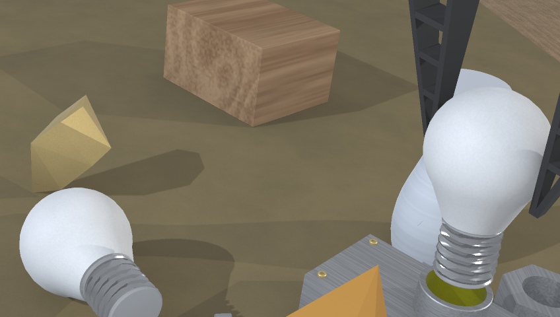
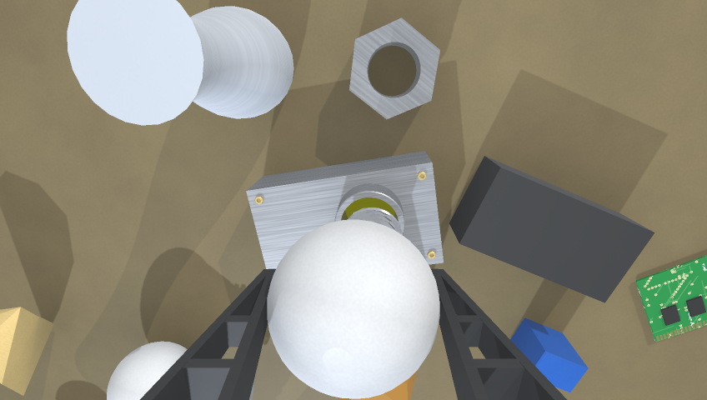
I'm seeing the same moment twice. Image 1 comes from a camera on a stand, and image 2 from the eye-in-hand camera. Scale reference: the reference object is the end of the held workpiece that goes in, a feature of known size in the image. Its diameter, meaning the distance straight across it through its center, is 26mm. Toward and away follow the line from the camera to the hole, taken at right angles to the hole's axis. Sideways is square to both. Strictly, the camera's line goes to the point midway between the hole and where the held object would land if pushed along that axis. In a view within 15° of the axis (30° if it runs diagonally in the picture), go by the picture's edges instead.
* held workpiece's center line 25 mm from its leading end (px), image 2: (366,258)
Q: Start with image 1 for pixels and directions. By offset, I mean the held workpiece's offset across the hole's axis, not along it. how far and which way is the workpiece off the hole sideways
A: 1.1 mm right
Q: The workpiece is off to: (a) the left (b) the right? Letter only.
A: b
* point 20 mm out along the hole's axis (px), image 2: (368,242)
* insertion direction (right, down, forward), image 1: [-0.13, 0.87, 0.47]
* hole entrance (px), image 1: (456,286)
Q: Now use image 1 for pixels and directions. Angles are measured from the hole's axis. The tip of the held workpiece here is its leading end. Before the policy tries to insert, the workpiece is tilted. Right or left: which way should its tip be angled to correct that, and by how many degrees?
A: Left, 4 degrees
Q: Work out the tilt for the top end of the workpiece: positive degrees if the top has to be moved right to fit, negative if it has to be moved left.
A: +4°
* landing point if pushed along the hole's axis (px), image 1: (457,289)
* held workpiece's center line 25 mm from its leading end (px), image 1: (473,221)
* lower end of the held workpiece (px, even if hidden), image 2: (373,234)
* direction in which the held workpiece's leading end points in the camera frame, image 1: [-0.08, 0.91, 0.40]
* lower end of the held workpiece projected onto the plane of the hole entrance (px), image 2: (373,227)
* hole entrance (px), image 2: (369,225)
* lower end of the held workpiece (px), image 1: (462,273)
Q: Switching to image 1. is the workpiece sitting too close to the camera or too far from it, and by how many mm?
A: too close to the camera, 1.6 mm
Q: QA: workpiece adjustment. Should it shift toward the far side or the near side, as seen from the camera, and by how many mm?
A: Far side, 1.6 mm
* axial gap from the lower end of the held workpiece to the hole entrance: 8.4 mm
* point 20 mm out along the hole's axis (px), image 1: (467,248)
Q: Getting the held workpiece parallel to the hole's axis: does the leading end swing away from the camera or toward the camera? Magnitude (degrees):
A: 3 degrees away
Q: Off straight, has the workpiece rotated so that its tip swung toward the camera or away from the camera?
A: Toward the camera
